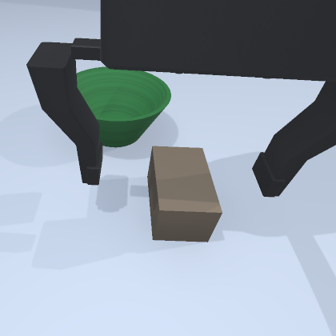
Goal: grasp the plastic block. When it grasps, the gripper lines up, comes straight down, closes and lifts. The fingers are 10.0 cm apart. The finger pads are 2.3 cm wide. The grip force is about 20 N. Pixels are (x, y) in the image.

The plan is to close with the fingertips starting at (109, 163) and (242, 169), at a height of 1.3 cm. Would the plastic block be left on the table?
No.
